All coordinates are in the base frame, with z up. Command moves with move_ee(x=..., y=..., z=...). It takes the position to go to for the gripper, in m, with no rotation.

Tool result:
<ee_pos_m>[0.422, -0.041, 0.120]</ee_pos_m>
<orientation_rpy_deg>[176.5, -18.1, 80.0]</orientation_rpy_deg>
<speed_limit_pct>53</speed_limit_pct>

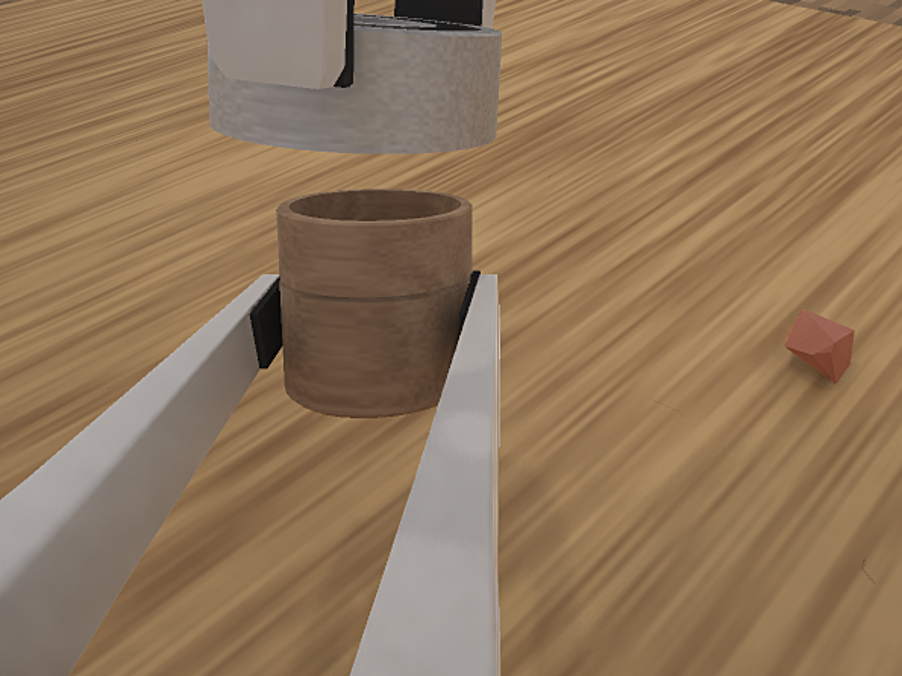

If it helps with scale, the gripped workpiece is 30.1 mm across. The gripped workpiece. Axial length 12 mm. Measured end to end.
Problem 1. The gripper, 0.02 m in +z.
move_ee(x=0.422, y=-0.041, z=0.140)
